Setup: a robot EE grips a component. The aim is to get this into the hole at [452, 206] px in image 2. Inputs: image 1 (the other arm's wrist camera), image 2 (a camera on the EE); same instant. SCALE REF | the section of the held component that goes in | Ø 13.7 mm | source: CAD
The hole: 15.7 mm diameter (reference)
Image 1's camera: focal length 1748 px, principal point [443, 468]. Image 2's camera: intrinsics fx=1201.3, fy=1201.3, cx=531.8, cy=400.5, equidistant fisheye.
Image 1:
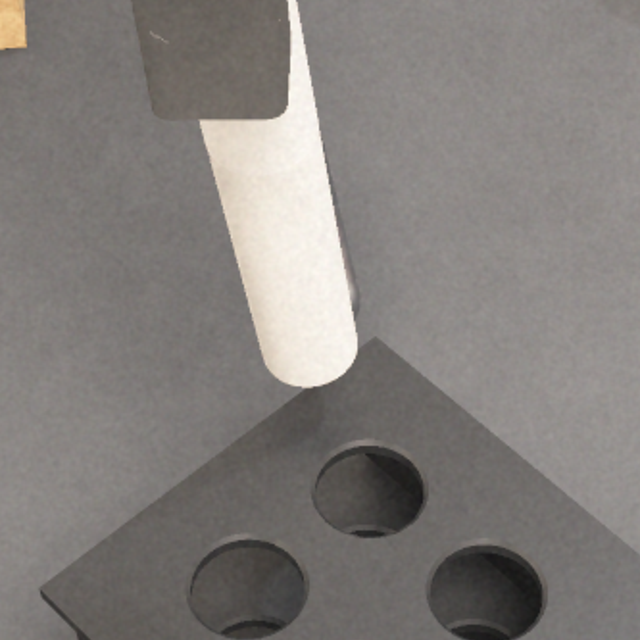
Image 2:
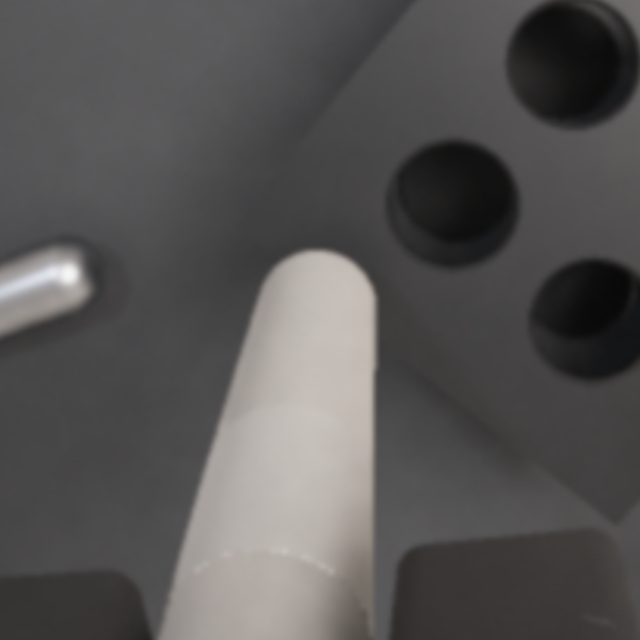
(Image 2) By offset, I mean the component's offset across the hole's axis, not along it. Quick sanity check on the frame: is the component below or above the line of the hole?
Below

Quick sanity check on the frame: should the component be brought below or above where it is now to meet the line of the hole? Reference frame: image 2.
Above

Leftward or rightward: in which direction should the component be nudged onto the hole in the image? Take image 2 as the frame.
Rightward

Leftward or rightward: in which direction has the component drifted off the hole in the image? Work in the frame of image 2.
Leftward

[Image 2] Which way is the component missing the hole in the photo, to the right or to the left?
It's missing it to the left.

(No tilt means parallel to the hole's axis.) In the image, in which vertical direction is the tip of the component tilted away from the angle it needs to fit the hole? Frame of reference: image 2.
Up

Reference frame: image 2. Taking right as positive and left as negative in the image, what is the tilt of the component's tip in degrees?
-4°

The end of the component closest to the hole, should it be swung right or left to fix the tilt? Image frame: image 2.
It should be swung right.

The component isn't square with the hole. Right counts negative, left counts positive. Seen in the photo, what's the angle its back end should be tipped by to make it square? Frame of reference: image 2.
4°
